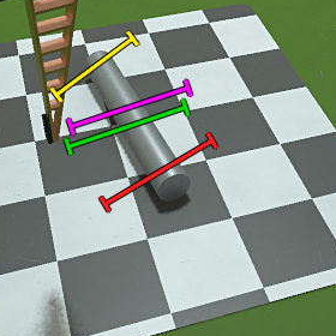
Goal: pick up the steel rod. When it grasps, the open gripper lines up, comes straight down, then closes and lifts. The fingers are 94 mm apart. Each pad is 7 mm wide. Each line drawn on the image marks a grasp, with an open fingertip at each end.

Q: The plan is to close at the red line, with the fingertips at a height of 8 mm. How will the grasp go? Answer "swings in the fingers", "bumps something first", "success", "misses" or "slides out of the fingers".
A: swings in the fingers
